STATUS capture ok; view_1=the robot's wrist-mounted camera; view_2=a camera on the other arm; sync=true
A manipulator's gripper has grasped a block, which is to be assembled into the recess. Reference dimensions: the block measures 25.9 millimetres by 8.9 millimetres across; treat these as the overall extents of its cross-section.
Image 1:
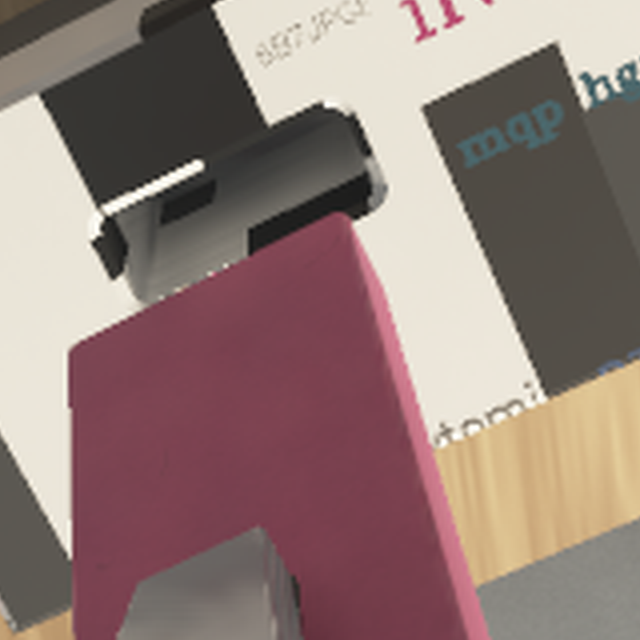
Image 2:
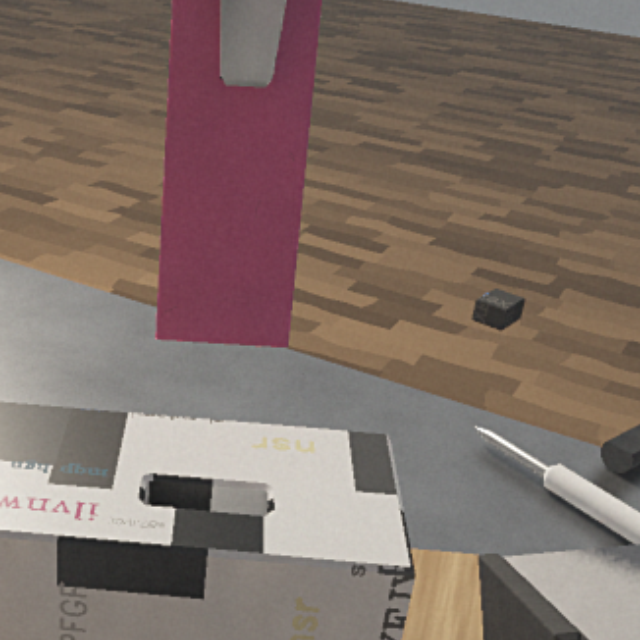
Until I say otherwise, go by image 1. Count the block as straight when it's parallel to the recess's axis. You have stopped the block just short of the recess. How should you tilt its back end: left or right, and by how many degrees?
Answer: Left, 5°
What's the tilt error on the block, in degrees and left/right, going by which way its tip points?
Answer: 5° left
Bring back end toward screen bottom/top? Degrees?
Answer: Toward screen top, 9°
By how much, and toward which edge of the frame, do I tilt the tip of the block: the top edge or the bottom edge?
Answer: 9° toward the bottom edge
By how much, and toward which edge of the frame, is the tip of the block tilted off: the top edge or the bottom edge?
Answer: 9° toward the top edge
